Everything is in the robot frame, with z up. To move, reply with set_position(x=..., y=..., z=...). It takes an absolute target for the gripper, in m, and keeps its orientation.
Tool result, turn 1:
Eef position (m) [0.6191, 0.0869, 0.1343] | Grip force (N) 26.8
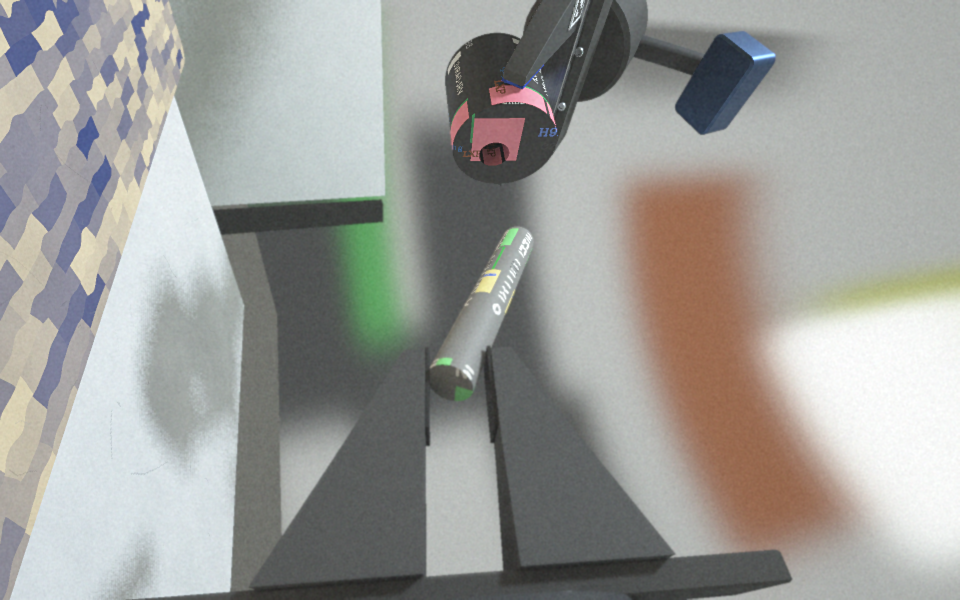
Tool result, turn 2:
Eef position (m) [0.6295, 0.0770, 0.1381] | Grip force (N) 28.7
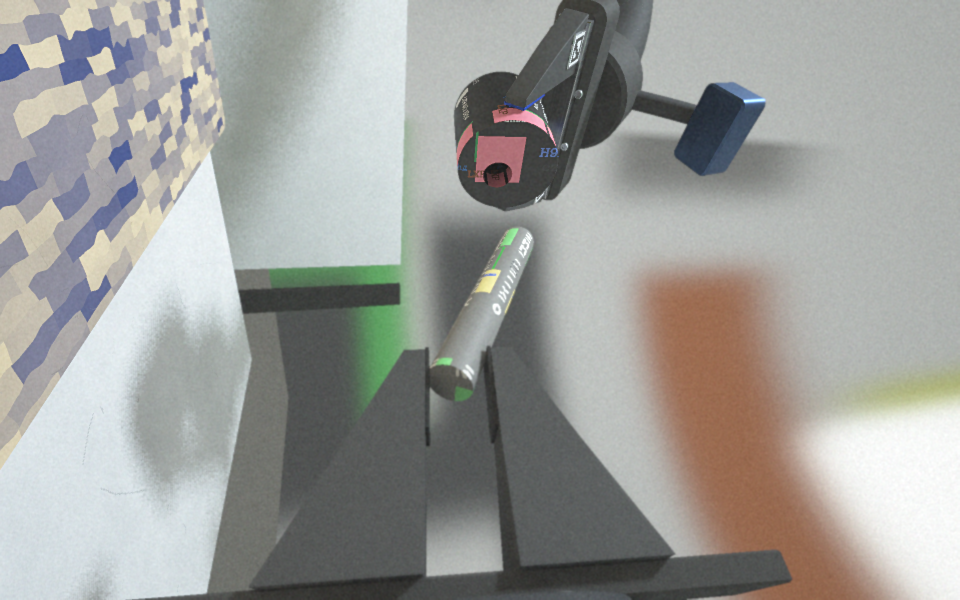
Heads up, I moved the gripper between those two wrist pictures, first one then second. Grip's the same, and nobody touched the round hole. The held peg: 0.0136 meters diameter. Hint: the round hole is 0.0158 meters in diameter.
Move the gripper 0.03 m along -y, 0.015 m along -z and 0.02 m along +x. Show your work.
Now at [0.6295, 0.0770, 0.1381]
Move by [0.0200, -0.0300, -0.0150]
x: 0.6295 + 0.0200 = 0.6495
y: 0.0770 - 0.0300 = 0.0470
z: 0.1381 - 0.0150 = 0.1231
Answer: set_position(x=0.6495, y=0.0470, z=0.1231)
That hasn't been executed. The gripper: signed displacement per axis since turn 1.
[0.0104, -0.0099, 0.0038]
